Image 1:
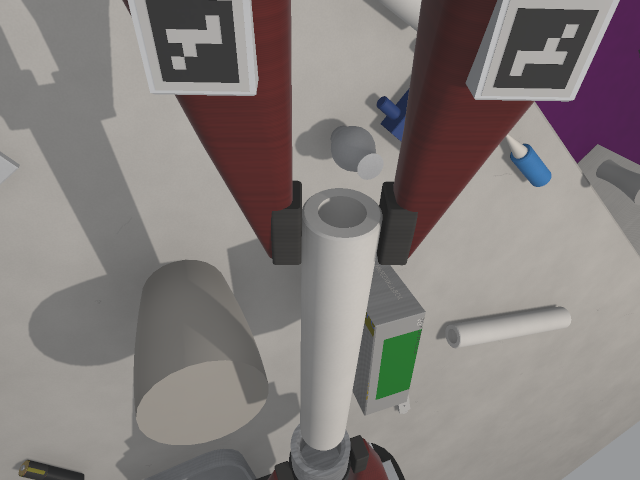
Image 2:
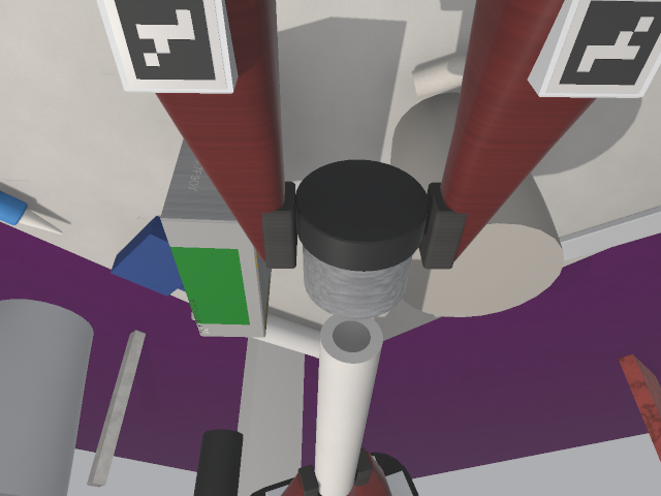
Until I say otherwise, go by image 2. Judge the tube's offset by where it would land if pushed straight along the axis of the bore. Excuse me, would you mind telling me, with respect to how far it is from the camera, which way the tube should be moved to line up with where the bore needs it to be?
Farther from the camera
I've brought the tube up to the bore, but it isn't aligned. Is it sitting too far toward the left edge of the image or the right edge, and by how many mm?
The right edge, 0.6 mm
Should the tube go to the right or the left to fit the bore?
It should go to the left.
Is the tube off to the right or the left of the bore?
It's off to the right.
